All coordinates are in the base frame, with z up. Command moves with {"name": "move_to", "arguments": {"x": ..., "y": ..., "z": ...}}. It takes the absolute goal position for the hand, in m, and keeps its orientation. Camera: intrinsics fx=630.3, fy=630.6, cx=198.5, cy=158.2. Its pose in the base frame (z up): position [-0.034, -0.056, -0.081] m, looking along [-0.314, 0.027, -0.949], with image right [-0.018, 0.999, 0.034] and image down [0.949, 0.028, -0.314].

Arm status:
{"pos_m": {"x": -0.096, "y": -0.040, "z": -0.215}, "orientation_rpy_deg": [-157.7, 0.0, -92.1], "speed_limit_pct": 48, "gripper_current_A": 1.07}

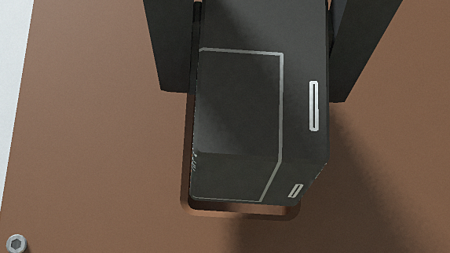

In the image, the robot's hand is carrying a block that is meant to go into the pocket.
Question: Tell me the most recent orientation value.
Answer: [-157.7, 0.0, -92.1]
